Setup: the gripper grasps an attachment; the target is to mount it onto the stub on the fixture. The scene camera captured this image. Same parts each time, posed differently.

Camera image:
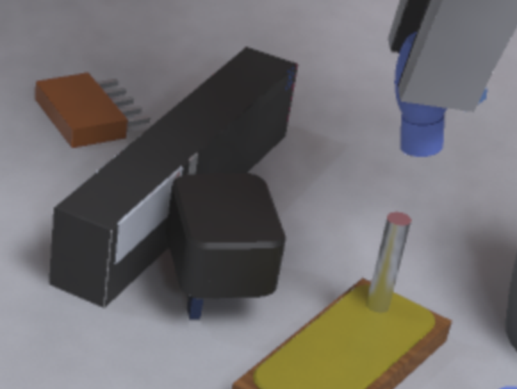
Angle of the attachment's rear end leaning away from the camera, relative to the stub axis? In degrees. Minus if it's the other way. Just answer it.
1

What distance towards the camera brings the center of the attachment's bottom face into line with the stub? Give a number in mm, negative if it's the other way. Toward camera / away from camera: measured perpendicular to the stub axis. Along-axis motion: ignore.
-1.1

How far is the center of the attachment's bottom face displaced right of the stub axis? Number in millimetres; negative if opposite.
1.4

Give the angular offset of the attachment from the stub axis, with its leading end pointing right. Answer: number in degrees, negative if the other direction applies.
10
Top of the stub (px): (399, 218)

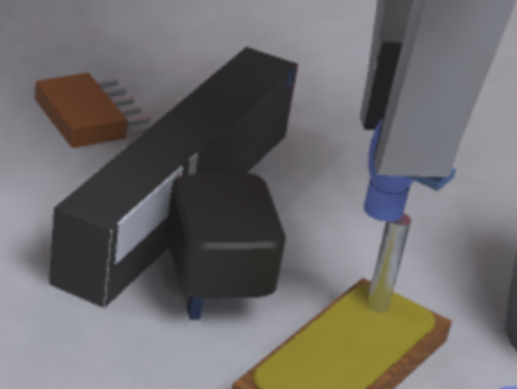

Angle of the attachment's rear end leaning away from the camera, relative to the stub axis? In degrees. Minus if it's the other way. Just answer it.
-2

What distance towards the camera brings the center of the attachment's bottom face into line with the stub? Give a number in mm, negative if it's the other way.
2.5

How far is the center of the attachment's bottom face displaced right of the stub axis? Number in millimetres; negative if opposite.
-5.7

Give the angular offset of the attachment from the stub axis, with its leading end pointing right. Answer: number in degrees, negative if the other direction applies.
0
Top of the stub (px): (399, 218)

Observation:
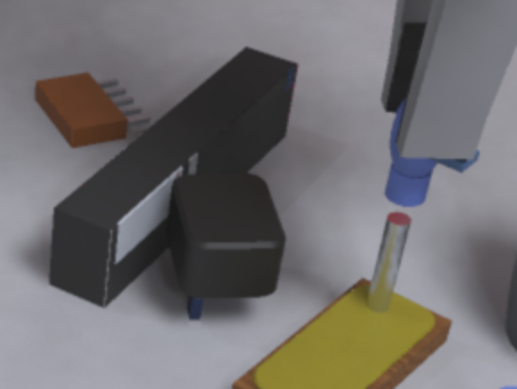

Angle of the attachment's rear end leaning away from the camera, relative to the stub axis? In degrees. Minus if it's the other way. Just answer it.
0

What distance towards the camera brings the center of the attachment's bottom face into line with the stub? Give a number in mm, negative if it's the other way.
0.0

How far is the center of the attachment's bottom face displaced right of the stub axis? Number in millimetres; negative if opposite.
0.0

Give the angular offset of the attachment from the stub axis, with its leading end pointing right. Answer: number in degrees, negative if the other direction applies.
0
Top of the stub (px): (399, 218)

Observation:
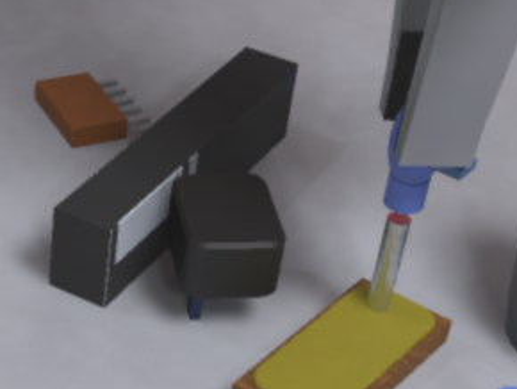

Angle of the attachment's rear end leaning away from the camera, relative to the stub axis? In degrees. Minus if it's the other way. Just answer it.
0

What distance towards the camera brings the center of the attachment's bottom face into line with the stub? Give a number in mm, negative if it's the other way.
0.0

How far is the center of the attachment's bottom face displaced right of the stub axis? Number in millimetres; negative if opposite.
0.1

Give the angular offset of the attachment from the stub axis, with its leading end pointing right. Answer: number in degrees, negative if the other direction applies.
0
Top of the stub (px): (399, 218)

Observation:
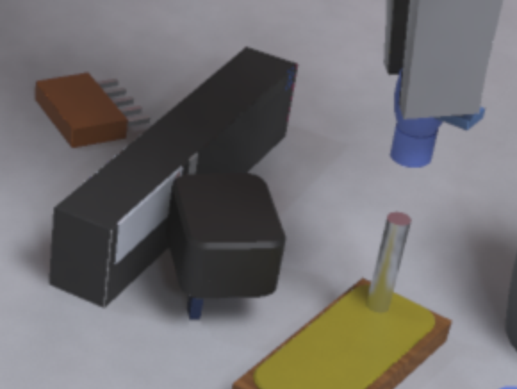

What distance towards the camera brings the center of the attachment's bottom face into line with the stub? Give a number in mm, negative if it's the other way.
2.7

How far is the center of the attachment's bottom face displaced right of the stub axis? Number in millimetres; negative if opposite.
-1.2

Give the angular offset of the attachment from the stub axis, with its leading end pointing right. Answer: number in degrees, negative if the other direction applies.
1
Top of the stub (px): (399, 218)

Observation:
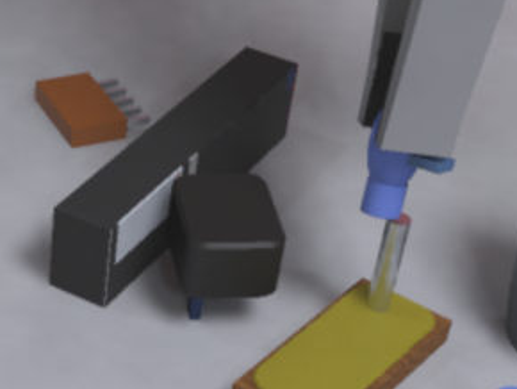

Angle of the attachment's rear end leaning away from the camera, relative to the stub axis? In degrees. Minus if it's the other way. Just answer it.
17

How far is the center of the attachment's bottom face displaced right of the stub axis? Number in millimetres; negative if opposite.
-6.4

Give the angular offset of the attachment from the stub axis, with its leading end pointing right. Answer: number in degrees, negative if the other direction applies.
0
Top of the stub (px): (399, 218)
